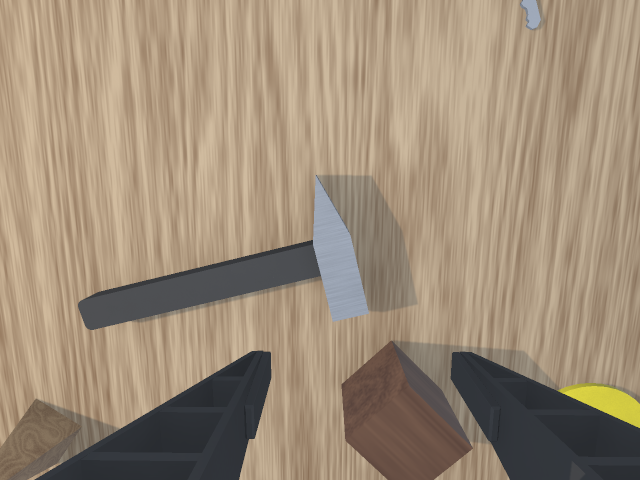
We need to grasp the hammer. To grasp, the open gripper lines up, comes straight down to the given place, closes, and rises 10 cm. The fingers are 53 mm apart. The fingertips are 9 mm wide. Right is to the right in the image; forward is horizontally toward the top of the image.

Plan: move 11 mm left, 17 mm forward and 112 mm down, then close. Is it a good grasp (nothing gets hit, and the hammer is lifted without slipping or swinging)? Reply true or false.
false
